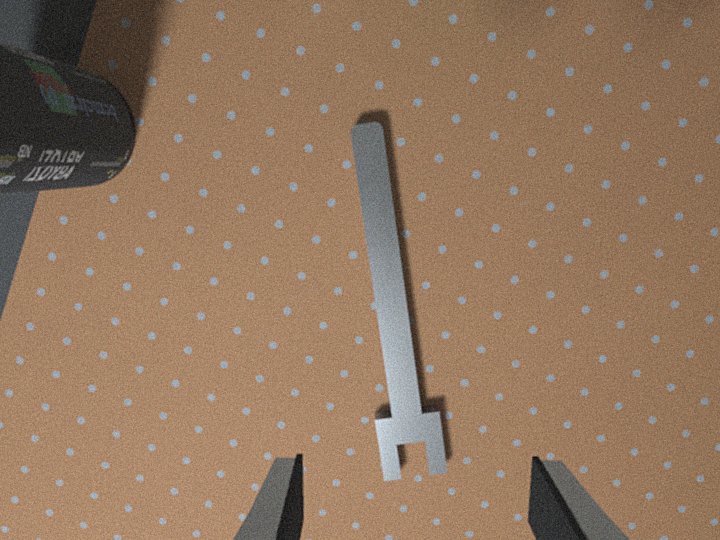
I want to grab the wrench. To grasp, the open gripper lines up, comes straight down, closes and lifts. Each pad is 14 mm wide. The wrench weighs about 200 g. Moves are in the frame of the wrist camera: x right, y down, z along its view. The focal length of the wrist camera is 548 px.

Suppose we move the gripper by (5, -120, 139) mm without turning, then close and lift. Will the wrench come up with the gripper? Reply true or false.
false
